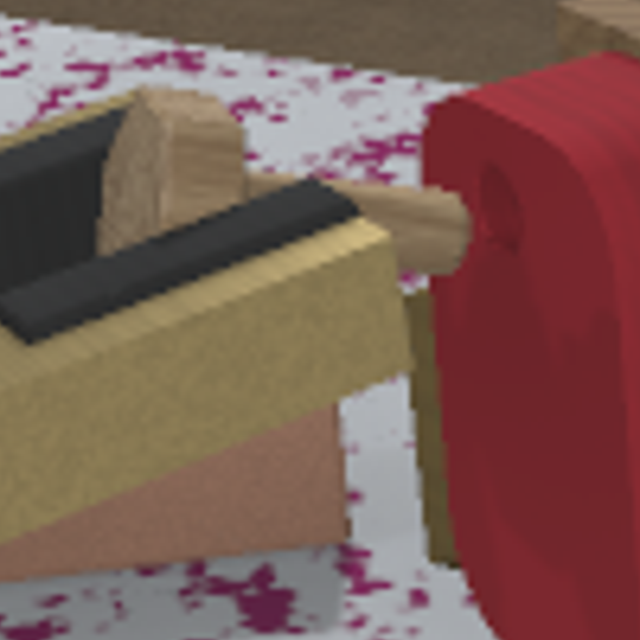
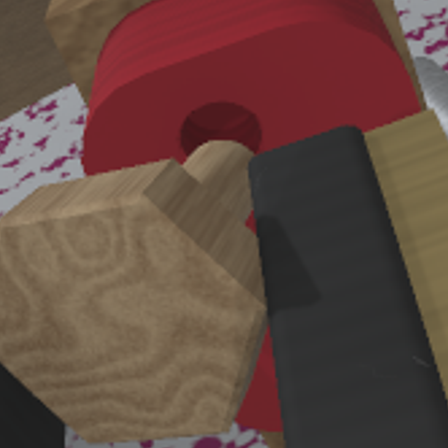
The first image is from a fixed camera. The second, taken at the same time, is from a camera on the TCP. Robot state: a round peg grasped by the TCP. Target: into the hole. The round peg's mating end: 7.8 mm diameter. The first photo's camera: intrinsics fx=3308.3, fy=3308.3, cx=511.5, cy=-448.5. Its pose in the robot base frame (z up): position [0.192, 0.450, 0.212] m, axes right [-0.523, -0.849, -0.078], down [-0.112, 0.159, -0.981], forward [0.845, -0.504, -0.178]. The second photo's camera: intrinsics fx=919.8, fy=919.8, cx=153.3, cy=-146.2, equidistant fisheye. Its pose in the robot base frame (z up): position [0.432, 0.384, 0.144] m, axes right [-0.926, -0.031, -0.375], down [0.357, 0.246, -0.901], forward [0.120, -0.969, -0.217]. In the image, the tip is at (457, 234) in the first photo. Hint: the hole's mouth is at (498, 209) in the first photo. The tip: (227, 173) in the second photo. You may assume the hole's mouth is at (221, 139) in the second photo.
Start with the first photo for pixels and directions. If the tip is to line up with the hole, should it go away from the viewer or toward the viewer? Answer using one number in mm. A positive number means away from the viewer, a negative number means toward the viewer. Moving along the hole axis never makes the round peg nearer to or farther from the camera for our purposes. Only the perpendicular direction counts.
-1

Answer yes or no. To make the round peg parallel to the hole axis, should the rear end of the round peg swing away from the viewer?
no

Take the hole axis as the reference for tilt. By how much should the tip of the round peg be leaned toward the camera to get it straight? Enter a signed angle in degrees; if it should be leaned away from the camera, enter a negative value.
-2.5°

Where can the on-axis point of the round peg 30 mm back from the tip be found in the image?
(149, 203)

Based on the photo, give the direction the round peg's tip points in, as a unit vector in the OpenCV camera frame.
[0.91, 0.17, 0.37]

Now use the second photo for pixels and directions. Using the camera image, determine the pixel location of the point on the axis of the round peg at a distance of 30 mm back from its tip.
(119, 321)

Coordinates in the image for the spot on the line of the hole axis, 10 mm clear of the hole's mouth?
(224, 196)

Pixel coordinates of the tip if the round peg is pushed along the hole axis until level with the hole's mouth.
(225, 148)

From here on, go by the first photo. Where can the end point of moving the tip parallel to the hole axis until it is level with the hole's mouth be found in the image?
(499, 221)
